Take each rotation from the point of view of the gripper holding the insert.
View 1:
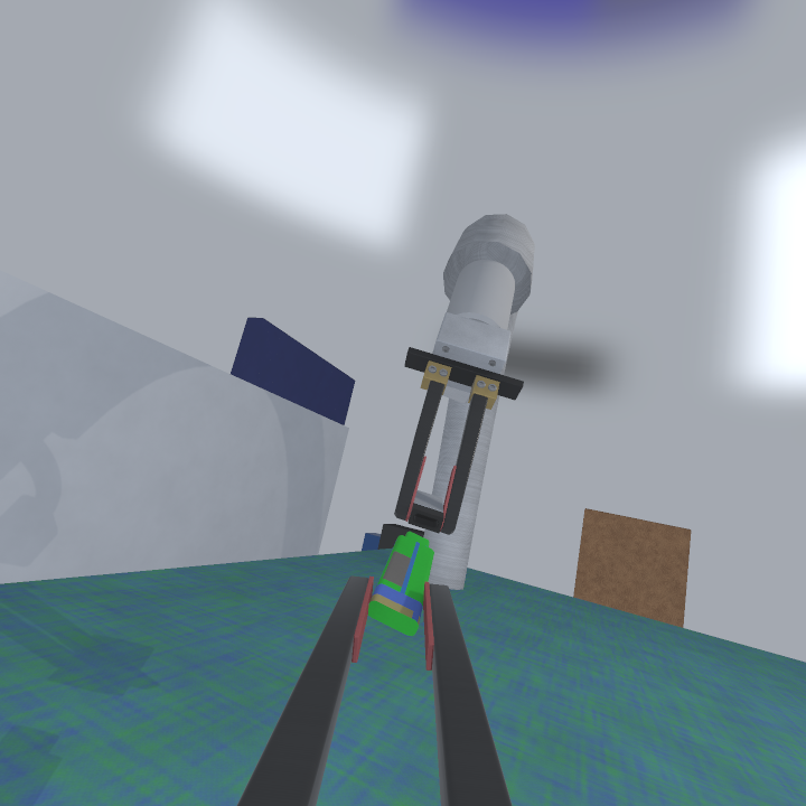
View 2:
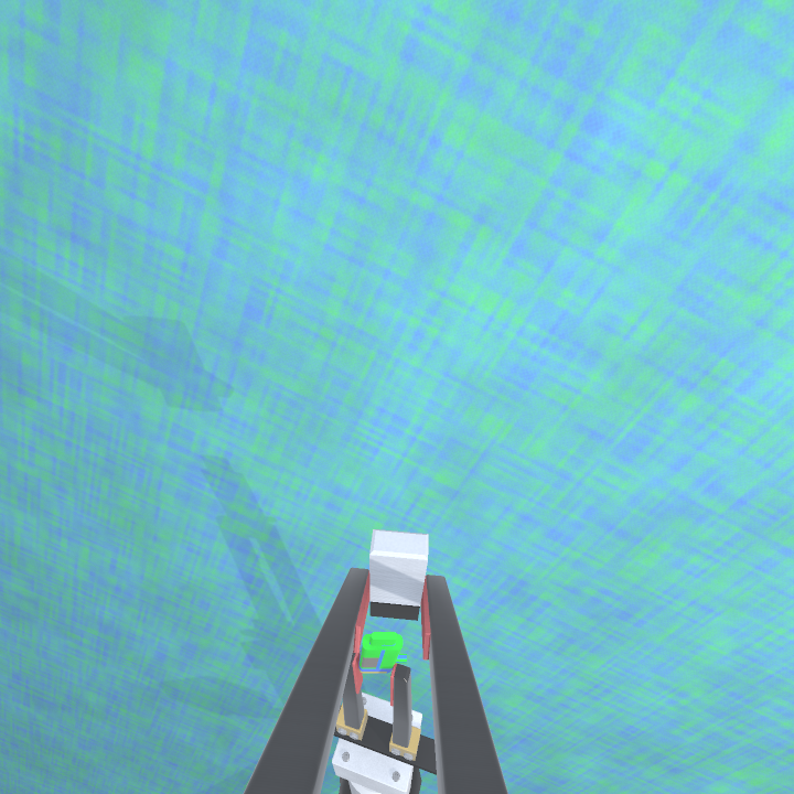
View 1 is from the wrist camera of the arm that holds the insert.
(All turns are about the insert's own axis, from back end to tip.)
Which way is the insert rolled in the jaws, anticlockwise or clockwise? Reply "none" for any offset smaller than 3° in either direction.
clockwise
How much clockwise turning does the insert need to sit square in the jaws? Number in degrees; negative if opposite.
-18
